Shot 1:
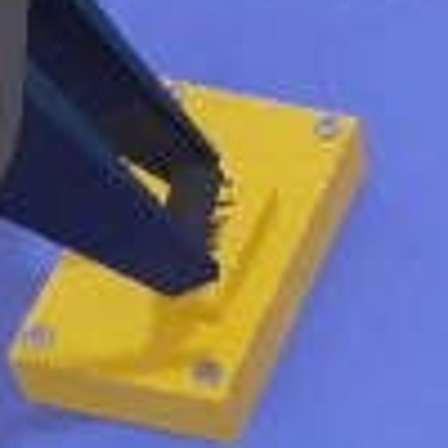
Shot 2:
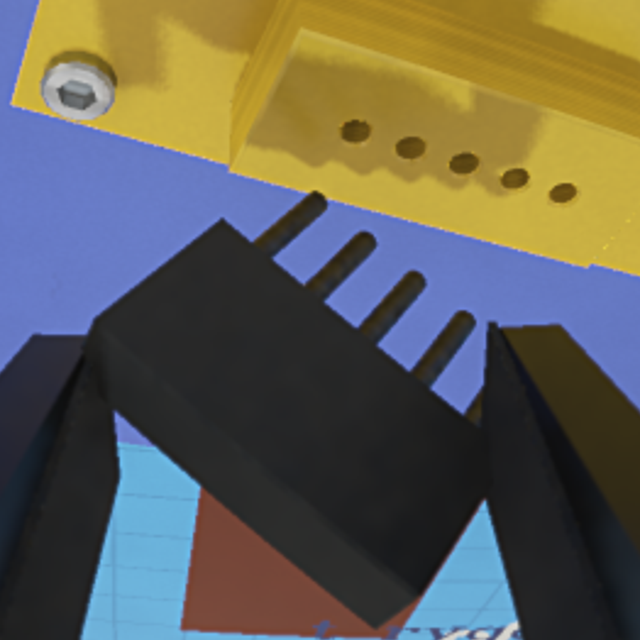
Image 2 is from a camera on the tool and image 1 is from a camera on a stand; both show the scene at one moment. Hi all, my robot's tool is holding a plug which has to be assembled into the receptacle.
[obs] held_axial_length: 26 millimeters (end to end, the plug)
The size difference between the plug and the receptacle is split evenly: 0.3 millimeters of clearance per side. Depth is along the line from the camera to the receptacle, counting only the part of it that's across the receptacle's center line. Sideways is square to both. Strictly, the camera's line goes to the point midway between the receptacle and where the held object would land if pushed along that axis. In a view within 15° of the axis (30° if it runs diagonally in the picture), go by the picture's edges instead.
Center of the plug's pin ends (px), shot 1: [218, 225]
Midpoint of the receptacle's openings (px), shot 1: [212, 234]
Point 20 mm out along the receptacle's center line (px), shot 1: [197, 184]
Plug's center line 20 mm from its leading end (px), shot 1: [183, 222]
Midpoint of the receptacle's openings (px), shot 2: [464, 166]
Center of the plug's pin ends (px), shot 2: [415, 280]
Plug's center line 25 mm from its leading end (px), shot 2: [242, 474]
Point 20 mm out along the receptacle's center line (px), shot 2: [499, 360]
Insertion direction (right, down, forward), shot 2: [0.01, -0.68, 0.74]
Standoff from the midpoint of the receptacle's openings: 9.8 mm
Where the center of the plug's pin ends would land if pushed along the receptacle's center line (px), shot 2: [404, 192]
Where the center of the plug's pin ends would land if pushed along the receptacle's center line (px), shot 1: [225, 249]

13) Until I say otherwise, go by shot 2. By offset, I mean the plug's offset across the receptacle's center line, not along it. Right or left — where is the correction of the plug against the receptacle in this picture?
Right

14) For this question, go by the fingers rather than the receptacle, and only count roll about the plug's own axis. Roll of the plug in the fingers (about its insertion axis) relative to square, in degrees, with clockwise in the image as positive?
28°

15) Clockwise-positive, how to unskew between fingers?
-28°

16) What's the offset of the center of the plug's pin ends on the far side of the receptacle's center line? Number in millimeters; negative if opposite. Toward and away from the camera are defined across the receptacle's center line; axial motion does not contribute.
2.0

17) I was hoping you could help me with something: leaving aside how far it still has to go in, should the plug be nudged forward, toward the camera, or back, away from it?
forward

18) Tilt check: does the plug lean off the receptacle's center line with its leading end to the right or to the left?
Right

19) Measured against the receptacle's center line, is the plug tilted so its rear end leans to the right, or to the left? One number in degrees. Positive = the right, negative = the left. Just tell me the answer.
-28

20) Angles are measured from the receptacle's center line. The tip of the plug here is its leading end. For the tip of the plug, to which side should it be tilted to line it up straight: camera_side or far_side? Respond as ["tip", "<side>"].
["tip", "camera_side"]

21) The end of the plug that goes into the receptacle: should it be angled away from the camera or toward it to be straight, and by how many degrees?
Toward the camera, 22°

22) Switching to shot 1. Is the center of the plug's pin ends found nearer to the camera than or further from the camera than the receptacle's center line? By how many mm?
Nearer, 5.5 mm

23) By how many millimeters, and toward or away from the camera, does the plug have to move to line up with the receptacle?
5.5 mm away from the camera.
